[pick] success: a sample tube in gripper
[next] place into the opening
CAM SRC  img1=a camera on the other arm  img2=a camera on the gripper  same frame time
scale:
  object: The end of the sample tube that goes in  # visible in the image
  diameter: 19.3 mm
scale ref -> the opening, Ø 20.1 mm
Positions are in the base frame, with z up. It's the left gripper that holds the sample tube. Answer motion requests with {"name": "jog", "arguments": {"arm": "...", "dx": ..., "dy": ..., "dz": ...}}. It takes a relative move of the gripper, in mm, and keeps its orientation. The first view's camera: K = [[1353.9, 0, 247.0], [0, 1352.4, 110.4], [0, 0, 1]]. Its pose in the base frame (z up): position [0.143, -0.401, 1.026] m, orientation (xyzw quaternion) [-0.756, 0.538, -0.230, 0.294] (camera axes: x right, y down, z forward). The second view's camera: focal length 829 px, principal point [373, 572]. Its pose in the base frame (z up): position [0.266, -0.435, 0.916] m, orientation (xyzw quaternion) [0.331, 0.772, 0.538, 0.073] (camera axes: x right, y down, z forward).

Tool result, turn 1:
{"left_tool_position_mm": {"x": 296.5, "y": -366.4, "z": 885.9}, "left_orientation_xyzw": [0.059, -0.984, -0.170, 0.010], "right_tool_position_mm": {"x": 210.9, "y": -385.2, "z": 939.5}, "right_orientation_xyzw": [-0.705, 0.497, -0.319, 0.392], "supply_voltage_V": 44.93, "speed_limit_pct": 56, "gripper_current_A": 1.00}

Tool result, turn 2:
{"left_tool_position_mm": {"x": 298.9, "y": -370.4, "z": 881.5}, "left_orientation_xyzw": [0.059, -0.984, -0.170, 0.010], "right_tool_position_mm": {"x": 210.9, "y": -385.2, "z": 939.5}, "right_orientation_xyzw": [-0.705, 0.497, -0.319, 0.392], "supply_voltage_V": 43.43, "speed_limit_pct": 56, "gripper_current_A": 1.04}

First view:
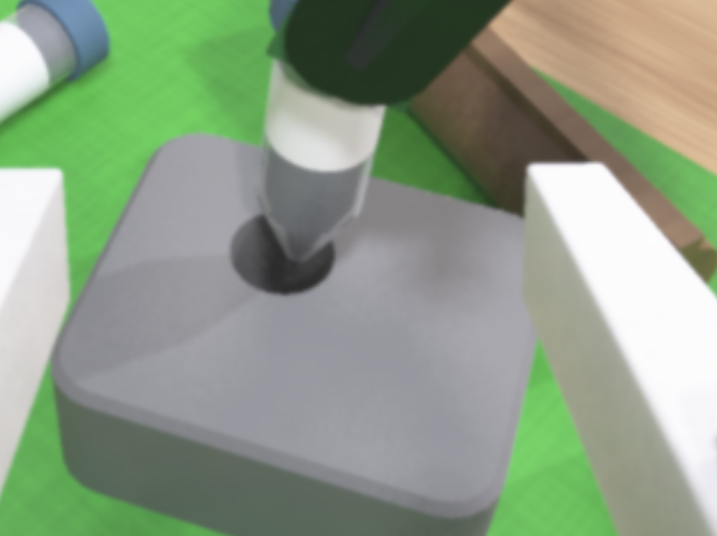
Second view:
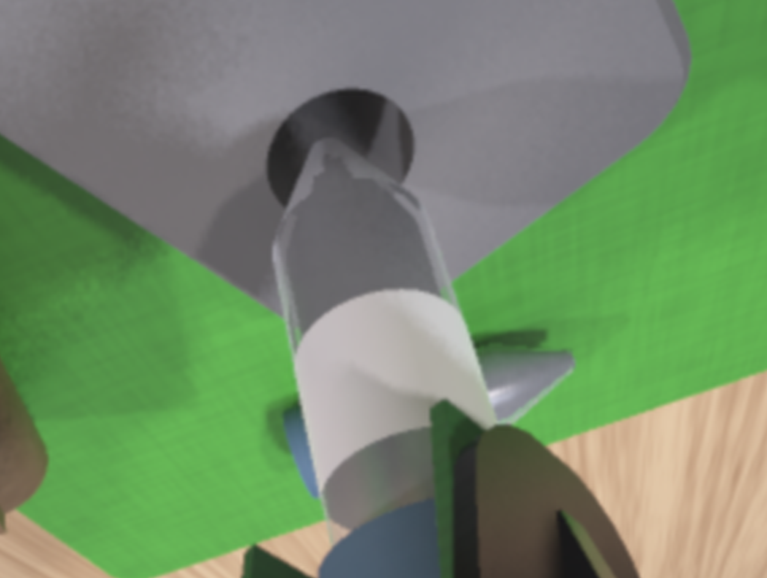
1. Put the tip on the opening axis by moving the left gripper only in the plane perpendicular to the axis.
{"name": "jog", "arguments": {"arm": "left", "dx": -0.1, "dy": 3.0, "dz": 0.0}}
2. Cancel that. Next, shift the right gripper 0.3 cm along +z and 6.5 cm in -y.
{"name": "jog", "arguments": {"arm": "right", "dx": 0.0, "dy": -65.0, "dz": 3.0}}
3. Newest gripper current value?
1.04 A
